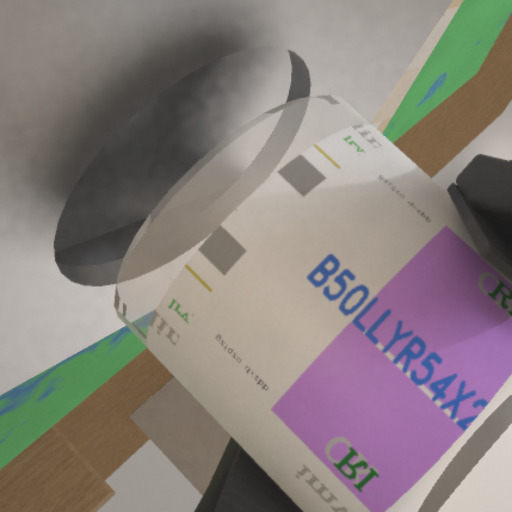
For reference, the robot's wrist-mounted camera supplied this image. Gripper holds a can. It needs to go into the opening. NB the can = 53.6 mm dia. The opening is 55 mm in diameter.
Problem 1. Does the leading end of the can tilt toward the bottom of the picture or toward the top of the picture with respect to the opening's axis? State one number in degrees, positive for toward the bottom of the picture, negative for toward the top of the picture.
0.1

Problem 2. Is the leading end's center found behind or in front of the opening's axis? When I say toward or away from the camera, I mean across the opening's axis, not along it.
behind
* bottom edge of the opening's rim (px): [83, 285]
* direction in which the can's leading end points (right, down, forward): [-0.73, -0.68, 0.13]
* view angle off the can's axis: 70.6°
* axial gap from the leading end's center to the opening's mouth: 0.0089 m
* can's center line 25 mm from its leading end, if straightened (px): [338, 303]
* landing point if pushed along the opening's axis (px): [205, 174]
